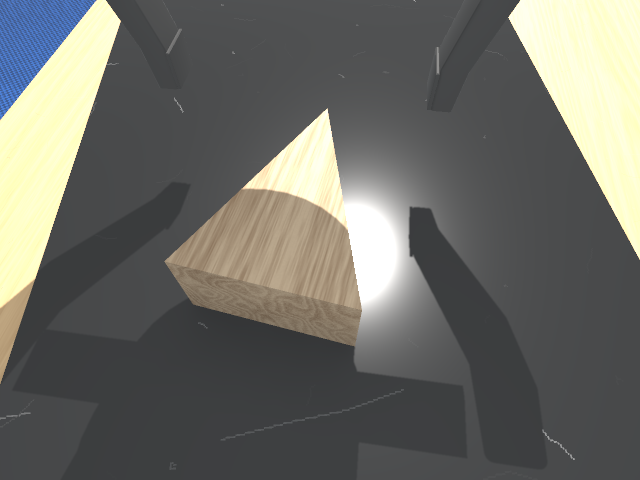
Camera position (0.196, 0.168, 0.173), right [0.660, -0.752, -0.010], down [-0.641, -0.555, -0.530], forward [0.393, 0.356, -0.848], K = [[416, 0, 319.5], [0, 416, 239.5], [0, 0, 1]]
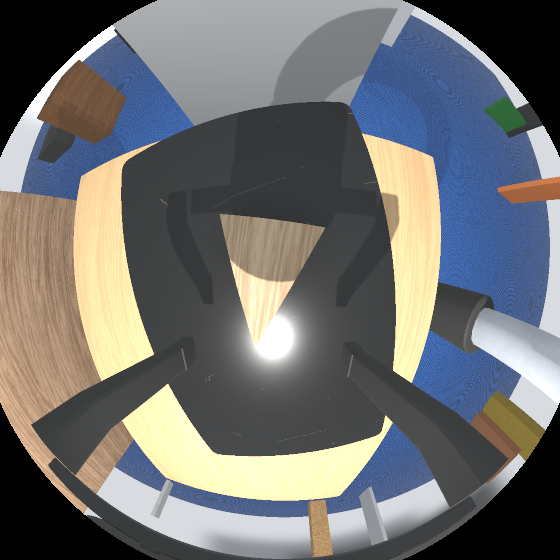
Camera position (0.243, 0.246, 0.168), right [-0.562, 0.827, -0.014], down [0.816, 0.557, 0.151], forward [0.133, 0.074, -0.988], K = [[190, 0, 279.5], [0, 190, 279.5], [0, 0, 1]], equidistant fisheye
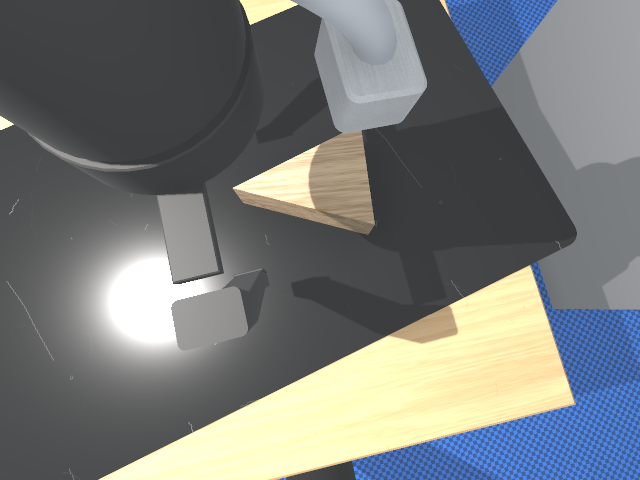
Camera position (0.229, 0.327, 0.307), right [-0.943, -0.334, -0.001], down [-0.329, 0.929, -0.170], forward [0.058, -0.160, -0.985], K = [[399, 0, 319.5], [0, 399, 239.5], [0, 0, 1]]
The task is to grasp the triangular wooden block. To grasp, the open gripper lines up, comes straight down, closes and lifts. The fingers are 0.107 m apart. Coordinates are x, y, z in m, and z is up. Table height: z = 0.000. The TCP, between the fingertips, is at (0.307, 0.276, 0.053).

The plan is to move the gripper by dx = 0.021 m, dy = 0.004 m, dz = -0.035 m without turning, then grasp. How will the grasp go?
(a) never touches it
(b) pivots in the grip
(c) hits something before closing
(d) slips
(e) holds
a

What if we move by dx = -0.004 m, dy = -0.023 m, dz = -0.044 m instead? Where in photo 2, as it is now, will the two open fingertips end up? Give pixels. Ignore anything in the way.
(196, 309) and (312, 313)

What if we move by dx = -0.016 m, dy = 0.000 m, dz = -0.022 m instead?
(213, 321) and (347, 324)

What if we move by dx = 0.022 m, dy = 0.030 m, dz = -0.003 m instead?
(217, 384) and (348, 385)

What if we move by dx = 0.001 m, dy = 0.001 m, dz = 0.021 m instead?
(183, 364) and (351, 370)
